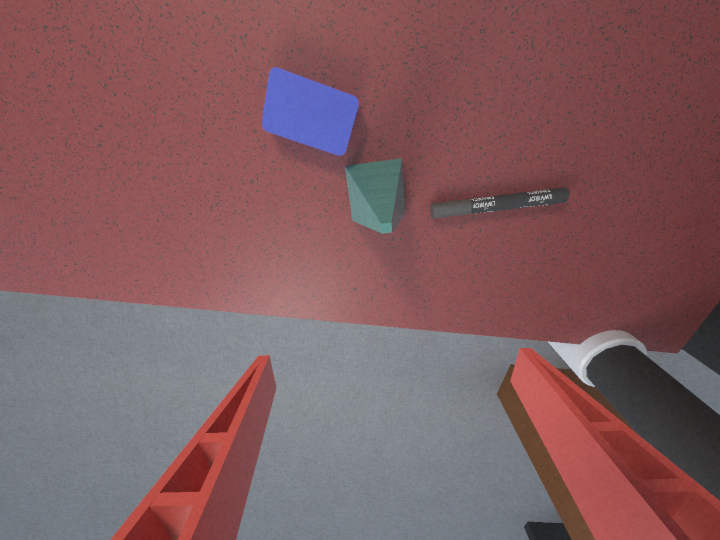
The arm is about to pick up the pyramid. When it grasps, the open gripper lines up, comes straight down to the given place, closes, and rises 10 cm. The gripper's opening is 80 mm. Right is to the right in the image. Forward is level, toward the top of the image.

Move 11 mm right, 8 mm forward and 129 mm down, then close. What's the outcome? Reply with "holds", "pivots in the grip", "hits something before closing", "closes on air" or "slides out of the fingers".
holds

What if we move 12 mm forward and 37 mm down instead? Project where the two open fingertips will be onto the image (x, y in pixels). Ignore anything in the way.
(291, 284) and (479, 279)

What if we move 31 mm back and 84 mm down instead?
(313, 306) and (439, 303)

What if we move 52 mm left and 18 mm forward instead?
(91, 328) and (356, 321)

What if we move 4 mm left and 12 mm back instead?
(265, 397) and (494, 390)
